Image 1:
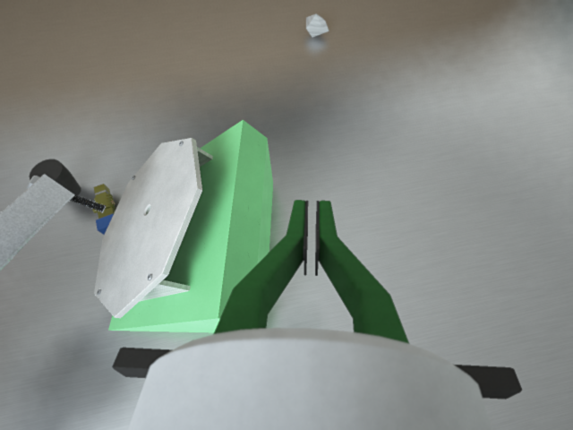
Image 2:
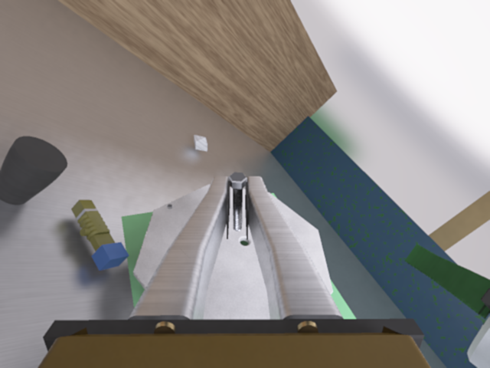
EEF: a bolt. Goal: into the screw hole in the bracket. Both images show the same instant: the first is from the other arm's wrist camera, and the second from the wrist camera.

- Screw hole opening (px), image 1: (147, 209)
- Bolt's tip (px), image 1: (104, 209)
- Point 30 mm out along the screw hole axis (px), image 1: (103, 193)
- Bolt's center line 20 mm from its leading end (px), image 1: (70, 196)
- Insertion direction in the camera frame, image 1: [0.64, 0.35, 0.69]
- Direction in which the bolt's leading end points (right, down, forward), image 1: [0.73, 0.39, 0.56]
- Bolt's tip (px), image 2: (237, 228)
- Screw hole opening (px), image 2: (244, 240)
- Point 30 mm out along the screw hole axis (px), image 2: (252, 212)
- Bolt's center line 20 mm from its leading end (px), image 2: (237, 205)
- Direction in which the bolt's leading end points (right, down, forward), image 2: [-0.02, 0.78, 0.62]
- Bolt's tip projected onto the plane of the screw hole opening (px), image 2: (232, 250)
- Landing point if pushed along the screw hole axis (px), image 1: (137, 220)
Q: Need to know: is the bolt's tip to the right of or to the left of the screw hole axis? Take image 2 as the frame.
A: Left
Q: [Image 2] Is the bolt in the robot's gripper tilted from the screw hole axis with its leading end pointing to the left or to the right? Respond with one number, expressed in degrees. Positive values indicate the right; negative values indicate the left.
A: 9
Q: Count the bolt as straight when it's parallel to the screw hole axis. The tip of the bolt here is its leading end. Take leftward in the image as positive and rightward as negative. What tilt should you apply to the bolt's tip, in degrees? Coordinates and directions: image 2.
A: 9°
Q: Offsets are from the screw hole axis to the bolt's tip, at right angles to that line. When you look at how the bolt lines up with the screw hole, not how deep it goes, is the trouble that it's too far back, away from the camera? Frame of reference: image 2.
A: No
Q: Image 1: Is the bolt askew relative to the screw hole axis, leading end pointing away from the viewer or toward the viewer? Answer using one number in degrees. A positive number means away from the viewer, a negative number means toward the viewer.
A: -9
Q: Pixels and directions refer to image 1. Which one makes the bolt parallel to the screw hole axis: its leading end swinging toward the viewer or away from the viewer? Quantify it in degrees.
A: 9 degrees away
